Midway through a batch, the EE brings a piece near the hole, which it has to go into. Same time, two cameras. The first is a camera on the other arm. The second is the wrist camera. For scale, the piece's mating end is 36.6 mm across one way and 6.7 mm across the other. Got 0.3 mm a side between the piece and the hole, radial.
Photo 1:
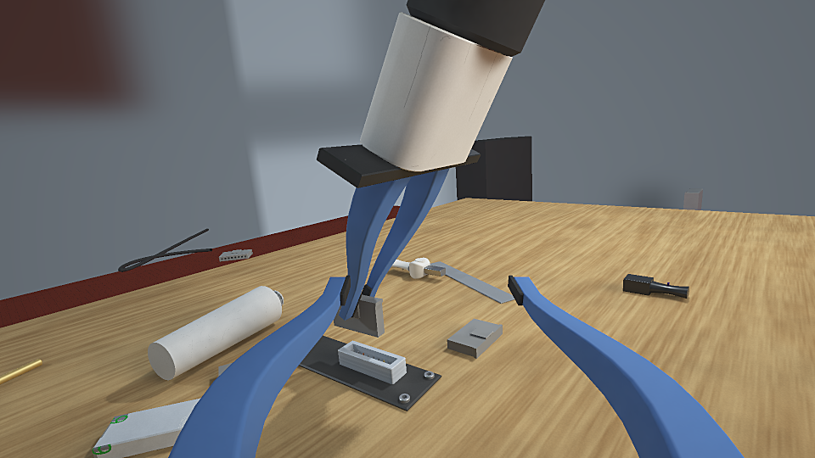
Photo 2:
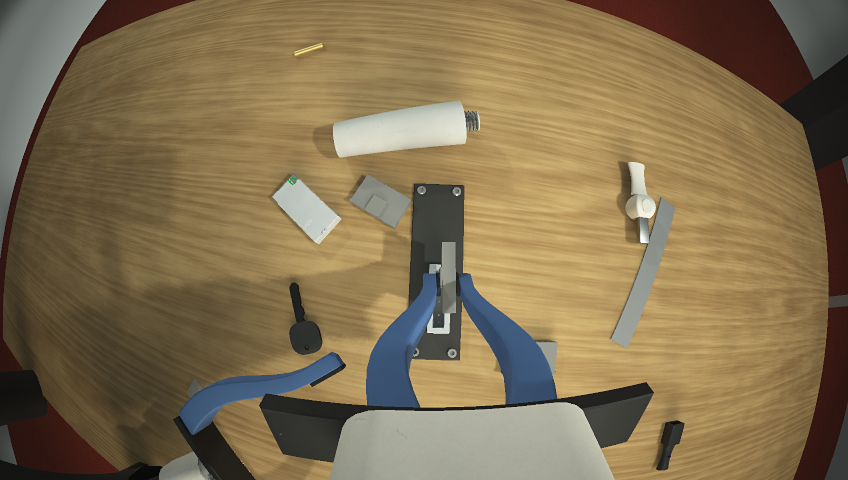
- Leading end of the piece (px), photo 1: (358, 329)
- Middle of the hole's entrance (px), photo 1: (370, 353)
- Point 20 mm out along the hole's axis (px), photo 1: (367, 323)
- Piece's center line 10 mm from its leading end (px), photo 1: (357, 314)
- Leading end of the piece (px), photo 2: (446, 279)
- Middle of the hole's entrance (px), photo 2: (439, 298)
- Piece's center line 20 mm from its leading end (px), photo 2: (448, 277)
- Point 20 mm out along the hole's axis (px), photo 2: (440, 299)
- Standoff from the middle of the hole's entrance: 11.9 mm
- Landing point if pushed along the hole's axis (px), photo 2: (445, 280)
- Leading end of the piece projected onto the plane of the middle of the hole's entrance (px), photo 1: (360, 346)
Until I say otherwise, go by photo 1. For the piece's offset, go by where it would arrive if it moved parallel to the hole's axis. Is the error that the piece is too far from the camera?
Yes
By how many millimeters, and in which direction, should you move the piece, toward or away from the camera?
10.8 mm toward the camera
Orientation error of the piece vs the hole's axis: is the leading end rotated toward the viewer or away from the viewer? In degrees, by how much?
0.0°
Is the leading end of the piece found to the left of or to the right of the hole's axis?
Left
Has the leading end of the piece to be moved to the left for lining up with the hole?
No
